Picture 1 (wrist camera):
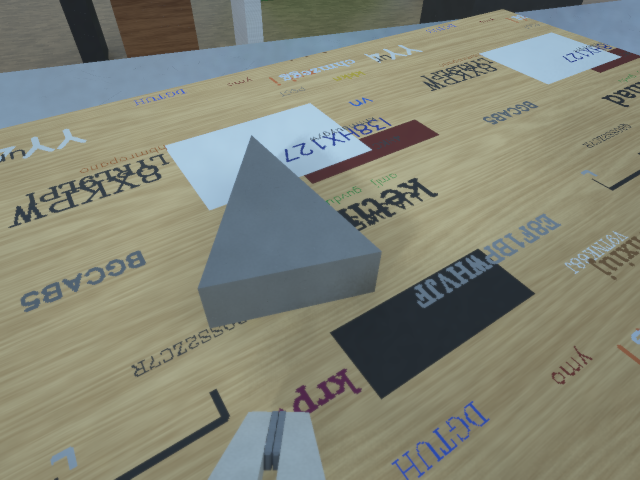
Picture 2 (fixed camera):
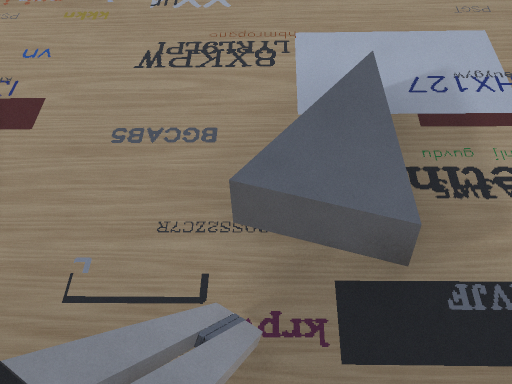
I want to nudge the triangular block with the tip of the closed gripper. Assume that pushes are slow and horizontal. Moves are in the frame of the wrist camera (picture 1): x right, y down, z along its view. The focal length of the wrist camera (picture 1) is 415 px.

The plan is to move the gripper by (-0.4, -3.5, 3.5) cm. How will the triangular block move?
It slides along with almost no turn.

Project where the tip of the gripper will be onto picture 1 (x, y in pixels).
(278, 285)

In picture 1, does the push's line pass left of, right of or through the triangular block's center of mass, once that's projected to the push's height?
Through it
